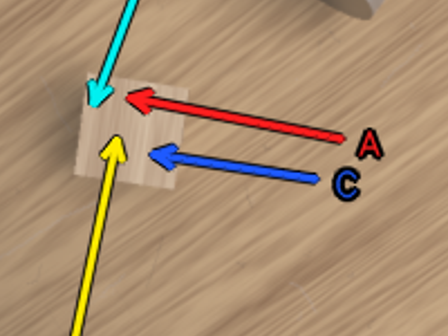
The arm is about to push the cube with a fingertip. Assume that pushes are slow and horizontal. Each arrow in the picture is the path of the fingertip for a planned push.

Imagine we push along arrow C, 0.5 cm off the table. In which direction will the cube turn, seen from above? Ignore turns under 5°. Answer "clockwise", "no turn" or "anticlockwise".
clockwise
